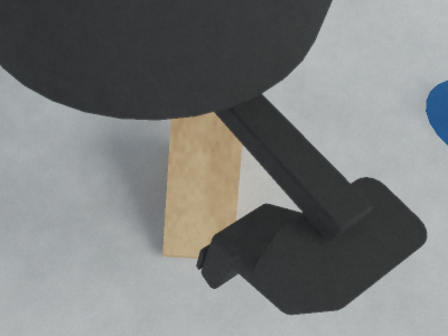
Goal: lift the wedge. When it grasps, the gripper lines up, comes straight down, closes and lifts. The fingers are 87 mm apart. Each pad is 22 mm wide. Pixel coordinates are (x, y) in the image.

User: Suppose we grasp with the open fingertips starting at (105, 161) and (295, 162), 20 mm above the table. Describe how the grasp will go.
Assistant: It's held firmly, and lifts cleanly.
